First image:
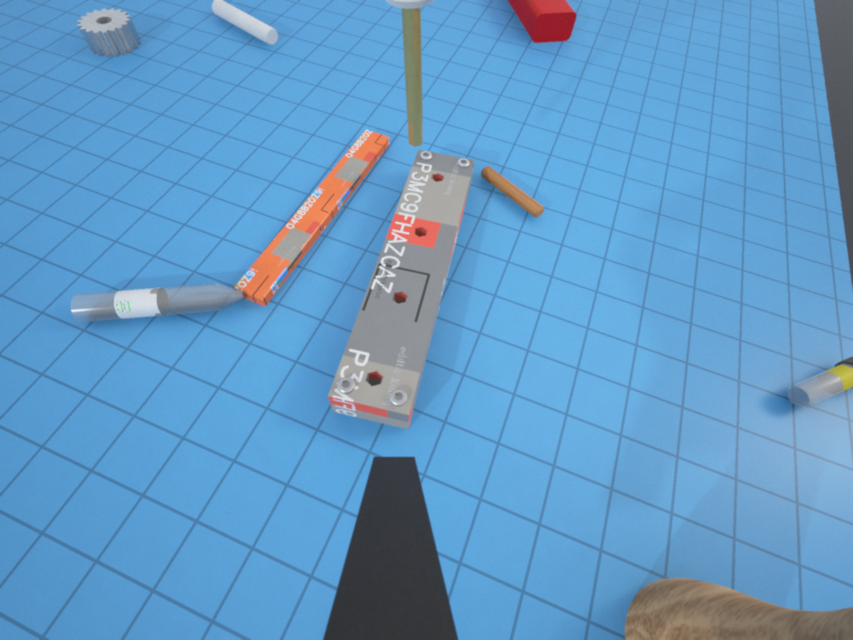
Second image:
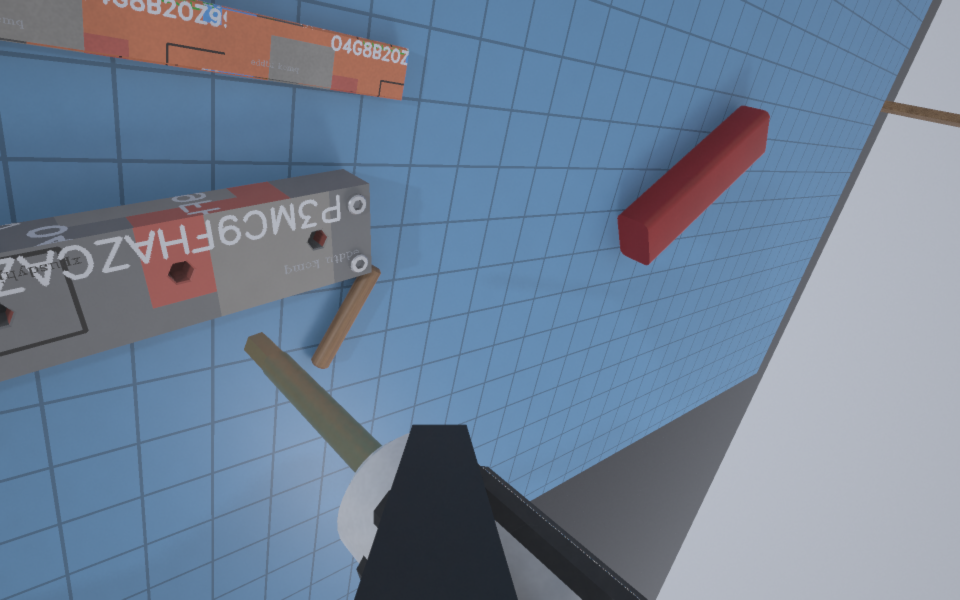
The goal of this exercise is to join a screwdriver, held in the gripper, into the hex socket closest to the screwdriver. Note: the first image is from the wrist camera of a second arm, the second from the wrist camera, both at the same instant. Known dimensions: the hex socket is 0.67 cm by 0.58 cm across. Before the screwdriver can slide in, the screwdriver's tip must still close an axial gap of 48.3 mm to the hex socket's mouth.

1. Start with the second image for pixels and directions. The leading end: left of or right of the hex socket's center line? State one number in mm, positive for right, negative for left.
1.3

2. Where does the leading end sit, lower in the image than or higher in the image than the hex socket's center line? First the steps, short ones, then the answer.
Leading end at (256, 343), hex socket at (181, 272)
Gap along the axis ≈ 48.3 mm
Pushed straight in, it lands at (182, 257)
Its miss has a component of 14.0 px up in the image
Scale that way ≈ 3.41 px/mm
Offset = 14.0 / 3.41 = 4.1 mm
Answer: Higher

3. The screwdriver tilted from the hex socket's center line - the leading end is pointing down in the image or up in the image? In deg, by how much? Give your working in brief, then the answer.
Leading end at (256, 343)
30 mm back along its center line: (324, 413)
If it were straight, that would be at (325, 422)
The difference has a component of 8.1 px up in the image
At about 4.04 px/mm, that's 8.1 / 4.04 = 2.0 mm
Its back end leans asin(2.0 / 30) = 4° that way, so its leading end points down in the image
Answer: Down, 4°
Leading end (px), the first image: (415, 142)
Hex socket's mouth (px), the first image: (420, 231)
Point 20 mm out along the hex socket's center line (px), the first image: (422, 200)
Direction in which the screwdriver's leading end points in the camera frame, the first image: [0.01, 0.54, 0.84]
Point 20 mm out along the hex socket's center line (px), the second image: (208, 304)
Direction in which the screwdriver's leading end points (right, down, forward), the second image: [-0.66, -0.37, 0.65]
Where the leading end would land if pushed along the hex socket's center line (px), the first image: (412, 228)

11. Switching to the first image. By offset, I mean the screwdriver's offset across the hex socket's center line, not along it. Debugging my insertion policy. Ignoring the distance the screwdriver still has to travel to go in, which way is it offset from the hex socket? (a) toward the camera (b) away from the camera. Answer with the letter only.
b
